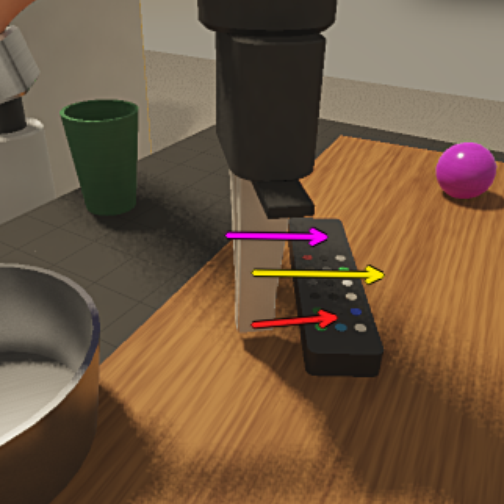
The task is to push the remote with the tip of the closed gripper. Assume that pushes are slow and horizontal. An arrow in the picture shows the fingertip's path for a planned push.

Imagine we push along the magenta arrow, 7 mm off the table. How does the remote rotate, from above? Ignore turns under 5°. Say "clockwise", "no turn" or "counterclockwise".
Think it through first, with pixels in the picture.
The push goes from (228, 235) to (324, 237).
In the picture, it goes mostly right.
The center of mass is at (326, 283).
The push's line passes above the center of mass.
Pushing right, above the center of mass, turns it clockwise.
Answer: clockwise
